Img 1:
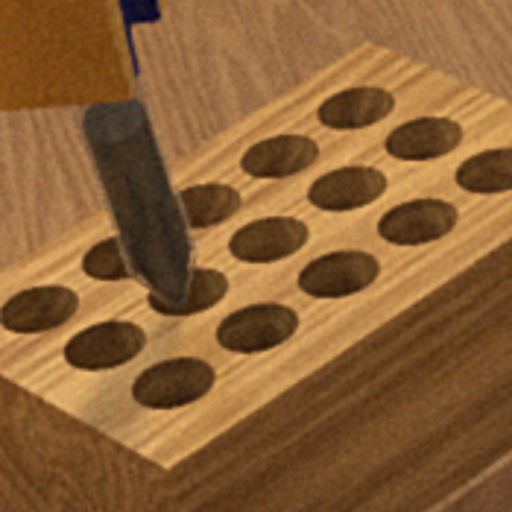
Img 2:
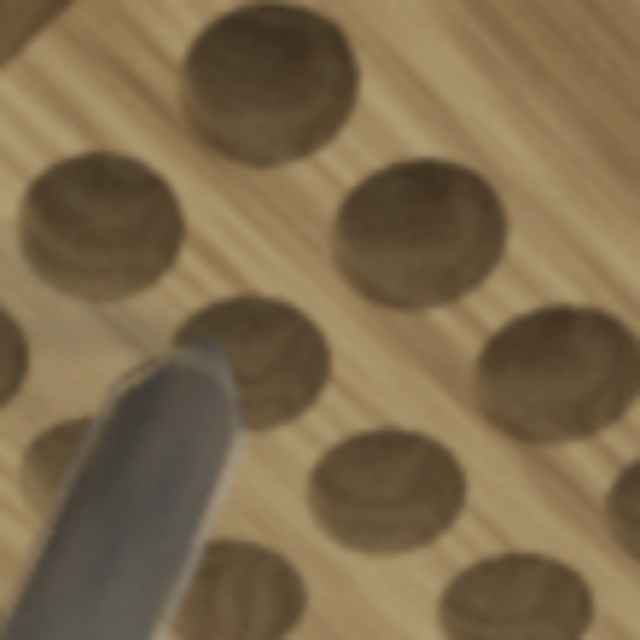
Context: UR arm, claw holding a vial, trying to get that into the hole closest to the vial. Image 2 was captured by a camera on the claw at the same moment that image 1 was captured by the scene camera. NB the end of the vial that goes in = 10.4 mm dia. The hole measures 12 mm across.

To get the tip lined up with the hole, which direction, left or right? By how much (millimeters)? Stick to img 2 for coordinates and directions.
3.0 mm right
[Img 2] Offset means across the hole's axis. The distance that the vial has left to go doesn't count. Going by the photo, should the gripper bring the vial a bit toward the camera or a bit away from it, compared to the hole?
A bit away from the camera, 1.2 mm.
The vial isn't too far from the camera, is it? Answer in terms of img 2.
No, it isn't.
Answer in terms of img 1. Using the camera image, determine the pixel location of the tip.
(177, 302)
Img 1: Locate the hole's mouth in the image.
(187, 291)
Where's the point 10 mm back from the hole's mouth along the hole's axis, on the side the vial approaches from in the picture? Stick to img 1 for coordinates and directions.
(173, 234)
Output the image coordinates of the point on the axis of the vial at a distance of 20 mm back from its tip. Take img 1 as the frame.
(143, 204)
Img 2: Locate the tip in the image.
(206, 353)
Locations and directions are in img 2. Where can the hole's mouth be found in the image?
(247, 365)
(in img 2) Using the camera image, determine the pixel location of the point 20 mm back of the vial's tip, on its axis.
(133, 512)
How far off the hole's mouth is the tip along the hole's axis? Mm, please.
0.4 mm
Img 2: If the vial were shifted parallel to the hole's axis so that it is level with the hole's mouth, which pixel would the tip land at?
(206, 350)
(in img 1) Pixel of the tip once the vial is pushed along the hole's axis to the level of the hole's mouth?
(178, 304)
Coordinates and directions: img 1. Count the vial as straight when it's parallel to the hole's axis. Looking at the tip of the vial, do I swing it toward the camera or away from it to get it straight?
Toward
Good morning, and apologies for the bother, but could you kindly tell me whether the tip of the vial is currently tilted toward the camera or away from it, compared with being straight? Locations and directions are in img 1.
Away
